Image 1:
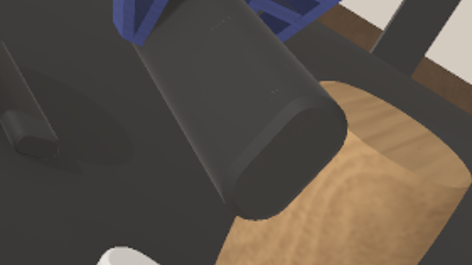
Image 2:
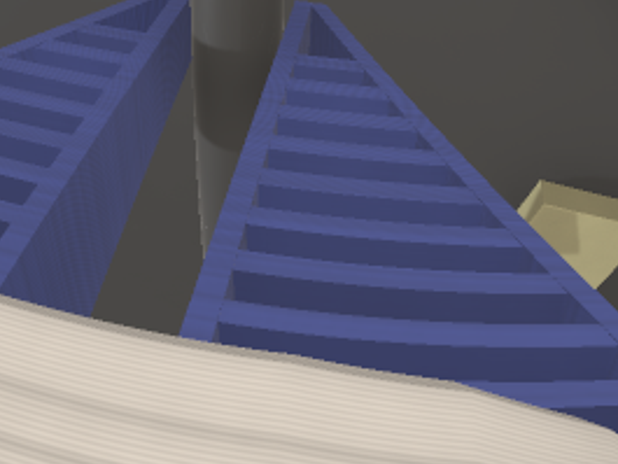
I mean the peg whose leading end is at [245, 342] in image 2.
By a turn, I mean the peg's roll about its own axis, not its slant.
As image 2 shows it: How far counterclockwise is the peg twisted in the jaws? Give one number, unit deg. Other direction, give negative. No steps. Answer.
15
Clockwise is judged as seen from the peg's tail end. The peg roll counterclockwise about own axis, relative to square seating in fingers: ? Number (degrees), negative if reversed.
15
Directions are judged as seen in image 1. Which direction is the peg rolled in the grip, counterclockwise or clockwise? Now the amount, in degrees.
clockwise, 15°
